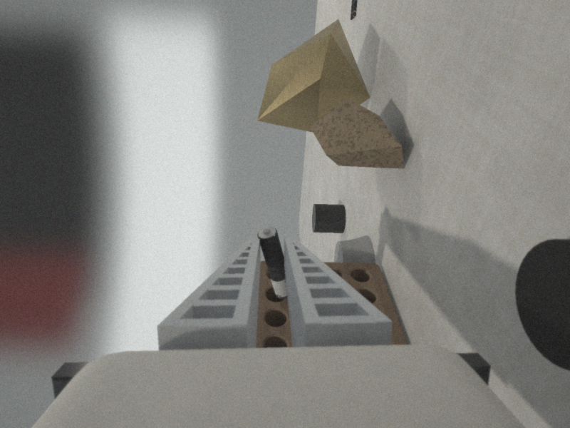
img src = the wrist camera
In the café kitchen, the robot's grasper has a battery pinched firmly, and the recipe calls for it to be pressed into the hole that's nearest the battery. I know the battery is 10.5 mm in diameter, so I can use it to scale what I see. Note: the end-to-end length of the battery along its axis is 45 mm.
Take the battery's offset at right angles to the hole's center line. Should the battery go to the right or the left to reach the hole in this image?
The left
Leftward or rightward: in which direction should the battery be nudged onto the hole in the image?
Leftward
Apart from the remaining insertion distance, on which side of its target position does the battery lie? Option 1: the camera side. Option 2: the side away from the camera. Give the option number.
1
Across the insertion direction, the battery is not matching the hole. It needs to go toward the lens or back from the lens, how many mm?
Back from the lens, 2.0 mm.
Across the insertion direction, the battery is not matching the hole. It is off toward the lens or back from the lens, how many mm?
Toward the lens, 2.0 mm.
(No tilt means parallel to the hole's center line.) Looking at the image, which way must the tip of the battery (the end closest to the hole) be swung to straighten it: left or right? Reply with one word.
left
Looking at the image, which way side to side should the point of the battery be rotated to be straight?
Left
